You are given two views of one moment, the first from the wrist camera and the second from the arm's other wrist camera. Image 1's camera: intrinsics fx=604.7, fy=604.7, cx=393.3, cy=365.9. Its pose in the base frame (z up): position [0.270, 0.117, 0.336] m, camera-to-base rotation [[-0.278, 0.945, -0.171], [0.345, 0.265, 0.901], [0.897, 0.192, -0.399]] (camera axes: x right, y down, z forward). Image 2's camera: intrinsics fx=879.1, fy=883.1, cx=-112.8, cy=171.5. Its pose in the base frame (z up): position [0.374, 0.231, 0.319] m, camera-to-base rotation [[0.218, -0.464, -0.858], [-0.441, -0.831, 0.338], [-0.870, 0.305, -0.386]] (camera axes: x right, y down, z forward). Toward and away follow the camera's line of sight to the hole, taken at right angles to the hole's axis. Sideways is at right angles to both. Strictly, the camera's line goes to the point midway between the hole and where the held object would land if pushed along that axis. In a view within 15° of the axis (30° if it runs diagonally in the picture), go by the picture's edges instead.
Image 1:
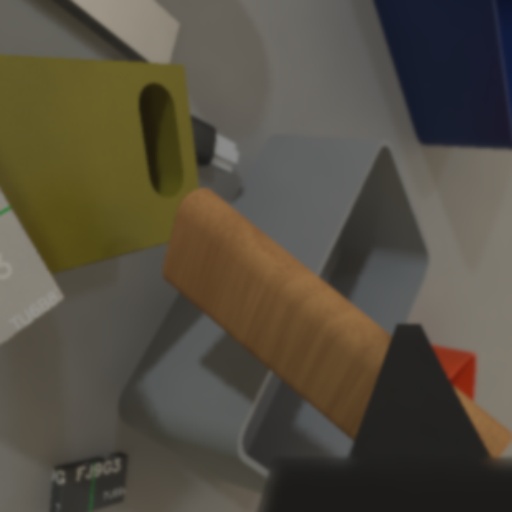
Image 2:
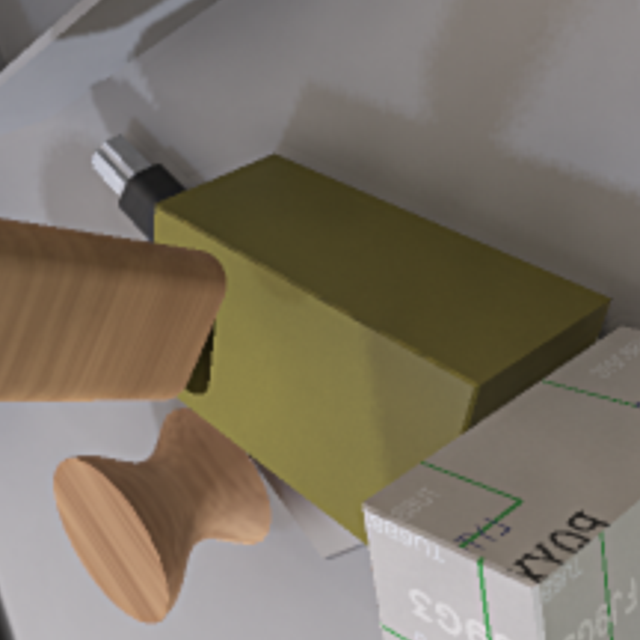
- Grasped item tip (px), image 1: (184, 234)
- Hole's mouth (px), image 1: (162, 142)
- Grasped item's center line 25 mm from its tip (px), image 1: (249, 288)
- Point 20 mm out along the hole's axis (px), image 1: (214, 145)
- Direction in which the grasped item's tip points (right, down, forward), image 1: [-0.76, -0.62, 0.18]
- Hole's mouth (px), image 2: (189, 336)
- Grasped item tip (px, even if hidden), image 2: (182, 325)
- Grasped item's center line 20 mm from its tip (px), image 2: (118, 320)
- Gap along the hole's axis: 19 mm
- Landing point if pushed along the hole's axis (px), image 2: (251, 290)
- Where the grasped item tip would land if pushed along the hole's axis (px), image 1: (134, 227)

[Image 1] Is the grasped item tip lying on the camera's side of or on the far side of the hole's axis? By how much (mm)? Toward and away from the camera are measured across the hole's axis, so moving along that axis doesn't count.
11 mm to the camera's side

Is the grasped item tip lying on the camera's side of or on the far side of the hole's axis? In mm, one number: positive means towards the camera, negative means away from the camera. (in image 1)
11

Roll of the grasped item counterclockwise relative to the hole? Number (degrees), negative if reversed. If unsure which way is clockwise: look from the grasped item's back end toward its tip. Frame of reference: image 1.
1.7

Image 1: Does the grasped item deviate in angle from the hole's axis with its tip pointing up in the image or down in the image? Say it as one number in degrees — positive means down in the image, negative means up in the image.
-28.9

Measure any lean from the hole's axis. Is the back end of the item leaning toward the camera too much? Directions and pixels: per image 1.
No

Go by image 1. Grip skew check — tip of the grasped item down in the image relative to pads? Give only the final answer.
No

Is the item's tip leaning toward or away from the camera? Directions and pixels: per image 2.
It's leaning away from the camera.

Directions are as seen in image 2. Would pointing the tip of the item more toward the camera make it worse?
No

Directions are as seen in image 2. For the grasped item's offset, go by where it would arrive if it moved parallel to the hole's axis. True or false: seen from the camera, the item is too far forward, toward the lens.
True

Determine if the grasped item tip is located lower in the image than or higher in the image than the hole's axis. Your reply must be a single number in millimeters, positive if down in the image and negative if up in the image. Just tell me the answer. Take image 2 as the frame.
-3

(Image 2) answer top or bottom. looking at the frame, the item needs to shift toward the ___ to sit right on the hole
bottom
